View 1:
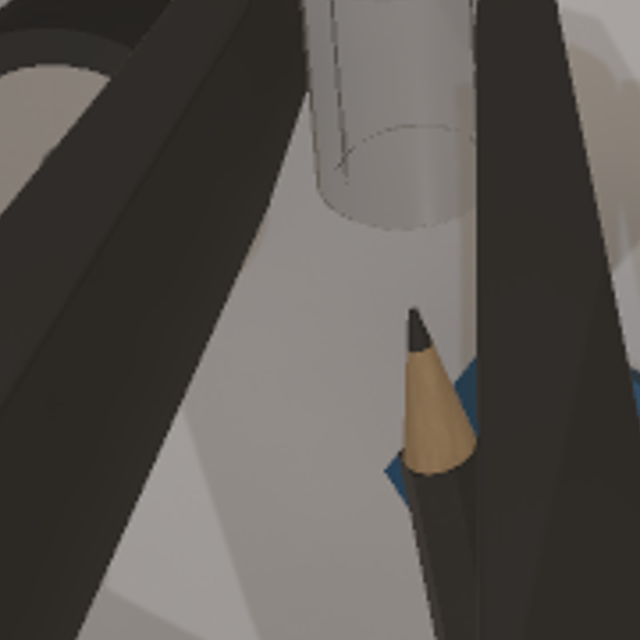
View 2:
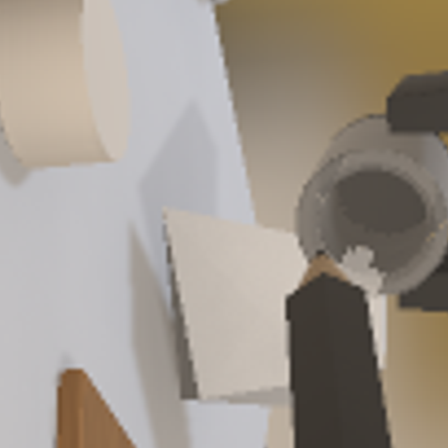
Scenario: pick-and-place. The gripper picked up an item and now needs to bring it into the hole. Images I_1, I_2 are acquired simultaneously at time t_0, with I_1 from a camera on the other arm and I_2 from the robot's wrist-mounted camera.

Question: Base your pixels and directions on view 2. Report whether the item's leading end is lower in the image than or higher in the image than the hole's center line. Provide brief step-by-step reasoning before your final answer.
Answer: Leading end at (320, 253), hole at (372, 224)
Gap along the axis ≈ 20.9 mm
Pushed straight in, it lands at (338, 213)
Its miss has a component of 11.9 px up in the image
Scale that way ≈ 7.79 px/mm
Offset = 11.9 / 7.79 = 1.5 mm
Answer: Higher
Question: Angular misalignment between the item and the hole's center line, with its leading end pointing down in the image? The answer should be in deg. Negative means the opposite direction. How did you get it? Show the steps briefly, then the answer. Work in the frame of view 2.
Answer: Leading end at (320, 253)
30 mm back along its center line: (333, 365)
If it were straight, that would be at (286, 327)
The difference has a component of 40.7 px down in the image
At about 9.81 px/mm, that's 40.7 / 9.81 = 4.1 mm
Its tail end leans asin(4.1 / 30) = 8° that way, so its leading end points up in the image
Answer: -8
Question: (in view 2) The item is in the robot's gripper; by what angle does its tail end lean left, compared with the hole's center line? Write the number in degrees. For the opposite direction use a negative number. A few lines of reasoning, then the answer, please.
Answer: Leading end at (320, 253)
30 mm back along its center line: (333, 365)
If it were straight, that would be at (286, 327)
The difference has a component of 43.8 px right
At about 10.34 px/mm, that's 43.8 / 10.34 = 4.2 mm
Its tail end leans asin(4.2 / 30) = 8° that way, so its leading end points left
Answer: -8
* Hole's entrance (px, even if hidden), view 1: (412, 171)
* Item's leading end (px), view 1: (412, 309)
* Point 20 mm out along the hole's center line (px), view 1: (422, 329)
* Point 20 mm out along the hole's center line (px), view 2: (358, 263)
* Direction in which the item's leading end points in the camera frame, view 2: [-0.21, -0.37, 0.90]
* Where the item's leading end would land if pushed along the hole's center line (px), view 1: (402, 147)
